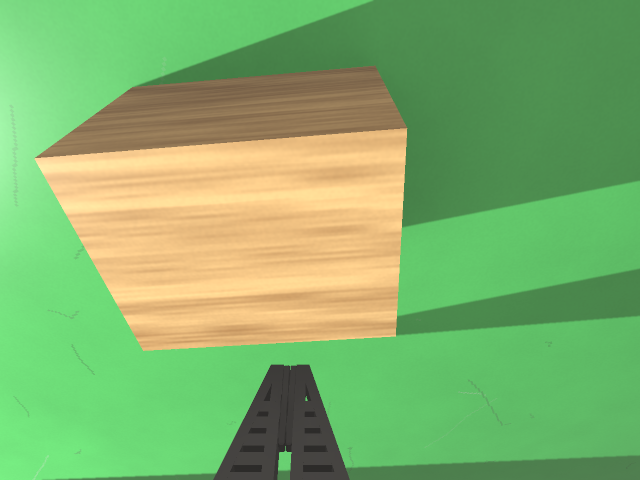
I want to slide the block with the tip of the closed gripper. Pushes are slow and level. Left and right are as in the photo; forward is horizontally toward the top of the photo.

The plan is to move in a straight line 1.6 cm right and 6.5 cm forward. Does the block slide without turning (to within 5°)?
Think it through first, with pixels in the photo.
The push goes from (290, 369) to (344, 204).
In the photo, it goes mostly up.
The center of mass is at (259, 207). Projected to the push's height, it's at (263, 192).
The push's line passes right of the center of mass.
Pushing up, right of the center of mass, turns it counterclockwise.
Answer: No.

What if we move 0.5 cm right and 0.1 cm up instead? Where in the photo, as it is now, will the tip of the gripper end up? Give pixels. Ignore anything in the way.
(306, 371)

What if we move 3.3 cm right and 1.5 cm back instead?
(383, 394)
